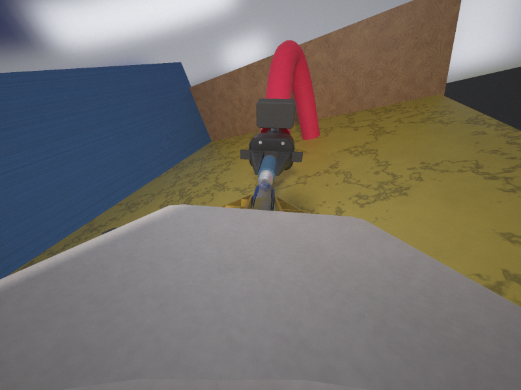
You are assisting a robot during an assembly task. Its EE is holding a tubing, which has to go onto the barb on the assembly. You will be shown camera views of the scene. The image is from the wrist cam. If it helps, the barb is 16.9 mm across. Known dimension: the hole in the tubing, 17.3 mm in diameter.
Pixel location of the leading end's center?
(264, 191)

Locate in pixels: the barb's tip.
(264, 184)

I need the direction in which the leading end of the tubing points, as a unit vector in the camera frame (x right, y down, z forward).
[0.09, -0.42, 0.90]

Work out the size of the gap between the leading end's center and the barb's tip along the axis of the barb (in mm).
12 mm

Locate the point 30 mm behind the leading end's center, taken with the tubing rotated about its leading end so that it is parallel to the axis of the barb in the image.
(261, 207)

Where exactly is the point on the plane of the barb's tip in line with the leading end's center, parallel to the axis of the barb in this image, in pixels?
(265, 186)

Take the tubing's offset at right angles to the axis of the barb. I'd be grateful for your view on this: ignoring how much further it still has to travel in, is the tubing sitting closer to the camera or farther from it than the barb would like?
farther

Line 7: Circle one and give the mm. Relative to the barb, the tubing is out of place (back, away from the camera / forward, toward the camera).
Back, away from the camera, 3 mm

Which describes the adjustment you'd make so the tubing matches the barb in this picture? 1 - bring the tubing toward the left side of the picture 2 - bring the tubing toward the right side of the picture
1

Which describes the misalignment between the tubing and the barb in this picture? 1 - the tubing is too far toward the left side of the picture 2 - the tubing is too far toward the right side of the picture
2

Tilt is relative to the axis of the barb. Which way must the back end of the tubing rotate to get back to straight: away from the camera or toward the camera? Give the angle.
Away from the camera, 4°

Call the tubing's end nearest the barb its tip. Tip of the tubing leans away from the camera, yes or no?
Yes
